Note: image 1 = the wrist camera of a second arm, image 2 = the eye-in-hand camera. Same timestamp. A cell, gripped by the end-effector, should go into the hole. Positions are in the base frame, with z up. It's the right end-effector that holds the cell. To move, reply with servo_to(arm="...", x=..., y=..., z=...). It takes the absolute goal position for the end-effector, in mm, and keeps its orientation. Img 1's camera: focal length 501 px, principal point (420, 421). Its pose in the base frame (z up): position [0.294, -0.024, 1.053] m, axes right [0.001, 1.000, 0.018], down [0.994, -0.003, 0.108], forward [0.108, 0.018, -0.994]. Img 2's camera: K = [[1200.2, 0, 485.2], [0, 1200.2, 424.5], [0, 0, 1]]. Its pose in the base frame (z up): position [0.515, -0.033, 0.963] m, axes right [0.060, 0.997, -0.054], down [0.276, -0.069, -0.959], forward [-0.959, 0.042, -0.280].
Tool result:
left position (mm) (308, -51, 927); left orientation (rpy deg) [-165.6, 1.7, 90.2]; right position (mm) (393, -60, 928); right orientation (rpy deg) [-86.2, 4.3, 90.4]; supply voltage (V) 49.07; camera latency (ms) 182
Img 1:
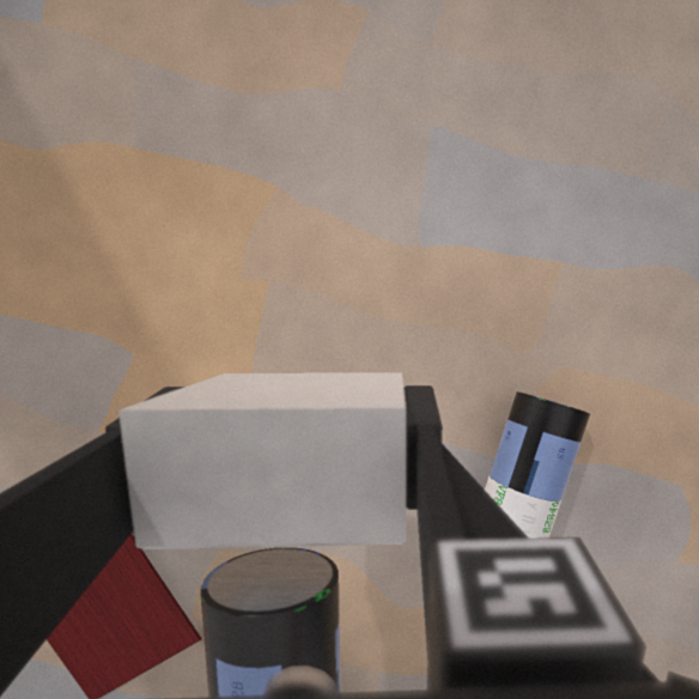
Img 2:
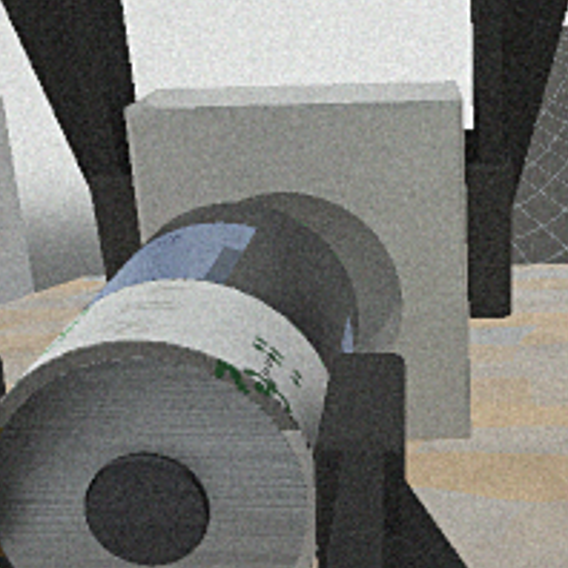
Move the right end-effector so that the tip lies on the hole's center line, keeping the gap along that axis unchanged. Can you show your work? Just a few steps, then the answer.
Now at (393, -60, 928)
Move by (0, 4, -4)
x: 393 + 0 = 393
y: -60 + 4 = -56
z: 928 - 4 = 924
So: servo_to(arm="right", x=393, y=-56, z=924)
